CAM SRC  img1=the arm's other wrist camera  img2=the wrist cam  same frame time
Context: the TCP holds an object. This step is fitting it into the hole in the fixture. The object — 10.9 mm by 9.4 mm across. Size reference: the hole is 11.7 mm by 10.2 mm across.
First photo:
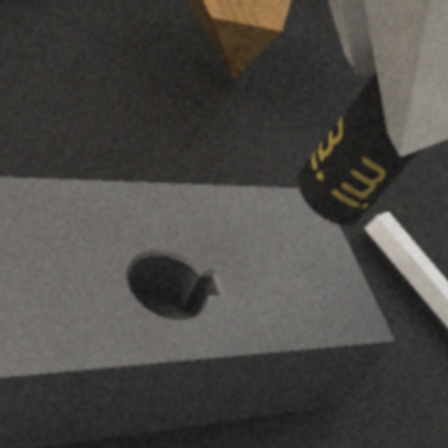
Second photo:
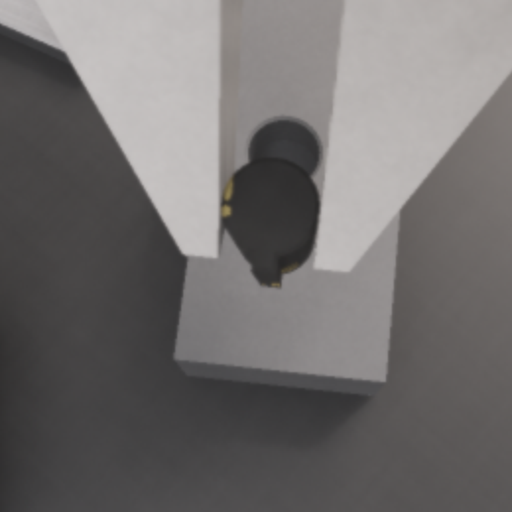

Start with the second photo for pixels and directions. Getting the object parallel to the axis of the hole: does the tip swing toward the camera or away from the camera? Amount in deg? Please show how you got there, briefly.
If it were straight, the object would be seen about 15° from end-on
It's seen about 6° from end-on
Its tail end leans 15 - 6 = 9° toward the camera, so its tip points away from the camera
So: toward, 9 degrees
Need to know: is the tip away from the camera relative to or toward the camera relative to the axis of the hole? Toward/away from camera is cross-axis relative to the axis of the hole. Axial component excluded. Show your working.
The second photo: tip at (276, 236), hole at (283, 152)
The first photo: tip at (327, 198), hole at (170, 284)
Let g be the gap along the axis, d the offset away from the second photo's camera, and s the offset to the right in the second photo
s ≈ -1.2 mm
In the second photo it looks -10.2 mm out along the axis: 0.34 g + 0.94 d + 0.01 s = -10.2
In the first photo it looks 18.5 mm out along the axis: 0.68 g - 0.52 d + 0.51 s = 18.5
Solving: g = 15.5 mm, d = -16.5 mm
So: toward
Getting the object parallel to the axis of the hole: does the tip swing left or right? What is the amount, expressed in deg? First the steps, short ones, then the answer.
Tip at (276, 236)
20 mm back along its center line: (272, 216)
If it were straight, that would be at (274, 185)
The difference has a component of 2.6 px left
At about 9.89 px/mm, that's 2.6 / 9.89 = 0.3 mm
Its tail end leans asin(0.3 / 20) = 1° that way, so its tip points right
So: left, 1 degree
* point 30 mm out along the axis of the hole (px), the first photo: (258, 107)
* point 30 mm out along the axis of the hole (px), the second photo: (282, 59)
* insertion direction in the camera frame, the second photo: [-0.01, 0.27, 0.96]
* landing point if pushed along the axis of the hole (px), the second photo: (278, 266)
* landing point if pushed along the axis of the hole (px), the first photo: (279, 274)
